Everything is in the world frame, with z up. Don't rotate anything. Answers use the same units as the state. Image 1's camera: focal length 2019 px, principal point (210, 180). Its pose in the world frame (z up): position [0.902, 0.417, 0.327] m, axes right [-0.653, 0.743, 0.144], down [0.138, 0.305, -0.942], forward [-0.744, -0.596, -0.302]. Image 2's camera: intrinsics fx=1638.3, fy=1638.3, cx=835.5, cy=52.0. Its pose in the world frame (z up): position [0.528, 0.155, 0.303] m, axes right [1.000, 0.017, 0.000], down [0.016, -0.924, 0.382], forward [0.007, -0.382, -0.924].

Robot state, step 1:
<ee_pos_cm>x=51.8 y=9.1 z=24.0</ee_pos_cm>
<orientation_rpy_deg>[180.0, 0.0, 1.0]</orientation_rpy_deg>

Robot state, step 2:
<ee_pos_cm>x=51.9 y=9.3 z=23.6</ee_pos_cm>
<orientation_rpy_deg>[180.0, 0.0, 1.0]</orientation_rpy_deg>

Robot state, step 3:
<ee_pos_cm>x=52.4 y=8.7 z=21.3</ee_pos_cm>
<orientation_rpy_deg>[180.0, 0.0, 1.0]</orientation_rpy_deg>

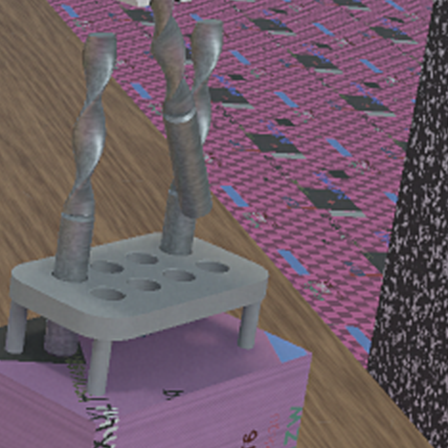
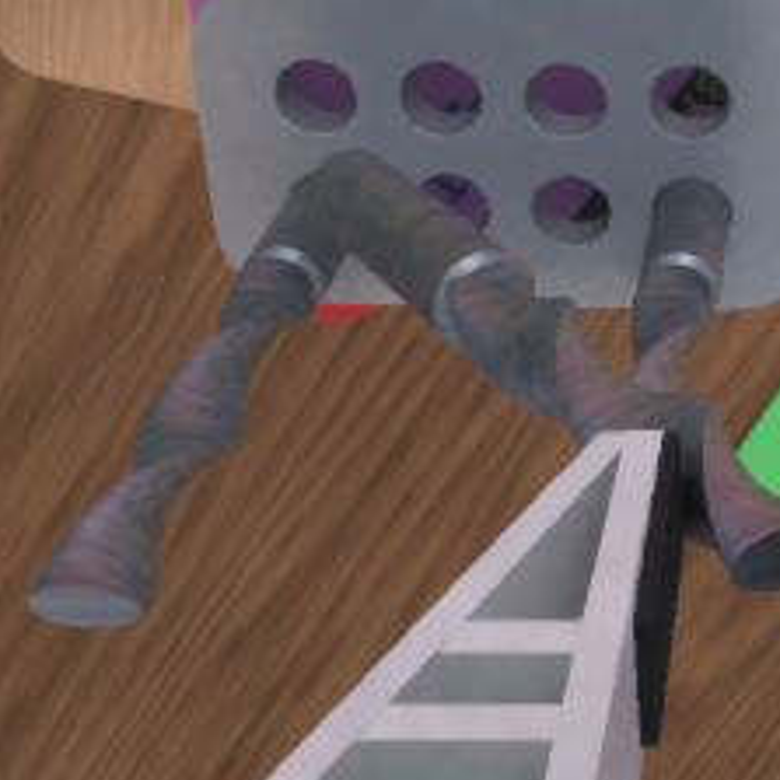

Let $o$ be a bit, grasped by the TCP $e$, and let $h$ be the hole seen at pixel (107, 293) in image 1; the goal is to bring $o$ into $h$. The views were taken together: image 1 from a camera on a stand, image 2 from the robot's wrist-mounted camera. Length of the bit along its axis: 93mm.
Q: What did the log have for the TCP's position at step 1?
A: x=51.8 y=9.1 z=24.0

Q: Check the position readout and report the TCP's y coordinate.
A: 8.7 cm

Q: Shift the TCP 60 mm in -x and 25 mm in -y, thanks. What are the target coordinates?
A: x=46.4 y=6.2 z=21.3
